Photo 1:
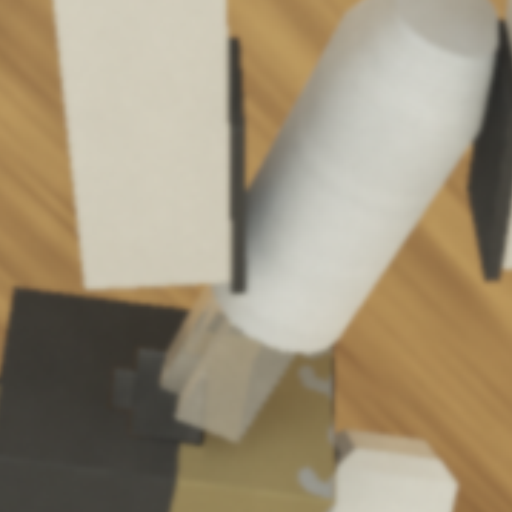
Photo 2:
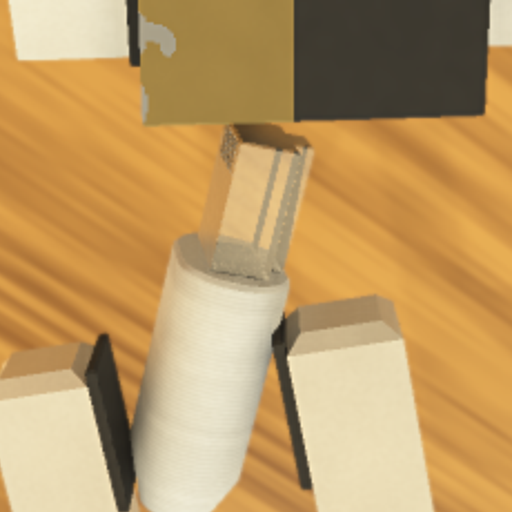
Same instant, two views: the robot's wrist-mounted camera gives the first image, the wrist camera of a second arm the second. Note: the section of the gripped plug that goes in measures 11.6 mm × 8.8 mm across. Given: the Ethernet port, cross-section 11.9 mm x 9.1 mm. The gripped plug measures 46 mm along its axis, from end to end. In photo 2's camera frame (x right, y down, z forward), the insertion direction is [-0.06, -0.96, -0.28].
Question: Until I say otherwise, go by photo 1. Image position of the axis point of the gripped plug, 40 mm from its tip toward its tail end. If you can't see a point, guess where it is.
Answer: (407, 75)
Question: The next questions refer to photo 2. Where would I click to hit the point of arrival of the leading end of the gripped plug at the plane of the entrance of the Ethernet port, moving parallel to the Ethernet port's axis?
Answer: (262, 105)
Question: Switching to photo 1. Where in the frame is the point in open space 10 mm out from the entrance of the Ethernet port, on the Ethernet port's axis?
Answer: (183, 325)
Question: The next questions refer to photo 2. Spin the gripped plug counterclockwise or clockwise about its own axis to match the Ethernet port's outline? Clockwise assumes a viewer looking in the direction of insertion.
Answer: counterclockwise
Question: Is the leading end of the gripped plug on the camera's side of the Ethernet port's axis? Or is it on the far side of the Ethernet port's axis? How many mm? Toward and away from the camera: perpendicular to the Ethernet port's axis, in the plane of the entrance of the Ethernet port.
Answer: camera's side, 2.0 mm
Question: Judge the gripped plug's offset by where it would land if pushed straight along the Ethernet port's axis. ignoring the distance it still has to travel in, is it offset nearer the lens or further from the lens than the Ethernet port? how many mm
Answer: nearer the lens, 2.0 mm
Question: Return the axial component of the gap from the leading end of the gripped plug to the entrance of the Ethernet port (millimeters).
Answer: 3.2 mm
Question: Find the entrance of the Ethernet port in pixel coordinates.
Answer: (299, 101)
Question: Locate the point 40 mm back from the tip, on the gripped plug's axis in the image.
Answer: (184, 449)
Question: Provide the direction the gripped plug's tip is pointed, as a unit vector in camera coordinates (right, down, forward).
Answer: [0.18, -0.93, -0.32]
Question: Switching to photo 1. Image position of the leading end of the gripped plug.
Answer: (213, 391)
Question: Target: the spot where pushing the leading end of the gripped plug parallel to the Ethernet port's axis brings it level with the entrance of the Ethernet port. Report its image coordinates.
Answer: (208, 412)
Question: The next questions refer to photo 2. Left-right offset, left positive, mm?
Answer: 4.0 mm
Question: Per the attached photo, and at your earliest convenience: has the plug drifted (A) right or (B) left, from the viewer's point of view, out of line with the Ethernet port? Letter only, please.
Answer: B
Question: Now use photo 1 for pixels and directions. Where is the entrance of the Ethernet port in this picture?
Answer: (168, 395)
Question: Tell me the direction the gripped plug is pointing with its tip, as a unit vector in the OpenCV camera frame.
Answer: [-0.29, 0.60, 0.75]
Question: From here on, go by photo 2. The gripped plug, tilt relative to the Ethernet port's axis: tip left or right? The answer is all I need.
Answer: right
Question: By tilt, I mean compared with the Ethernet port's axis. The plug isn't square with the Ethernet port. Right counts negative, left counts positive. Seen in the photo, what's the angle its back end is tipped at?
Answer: 13.7°
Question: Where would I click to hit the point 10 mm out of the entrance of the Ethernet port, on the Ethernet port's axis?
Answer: (298, 188)
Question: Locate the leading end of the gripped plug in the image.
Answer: (262, 133)
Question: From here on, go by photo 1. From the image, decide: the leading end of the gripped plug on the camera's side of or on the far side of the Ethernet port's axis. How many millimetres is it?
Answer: camera's side, 1.2 mm
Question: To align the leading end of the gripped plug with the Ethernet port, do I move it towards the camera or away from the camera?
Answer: away
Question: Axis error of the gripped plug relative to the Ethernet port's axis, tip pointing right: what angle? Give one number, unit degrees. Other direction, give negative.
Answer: -13.4
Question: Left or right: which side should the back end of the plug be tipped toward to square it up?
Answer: Left
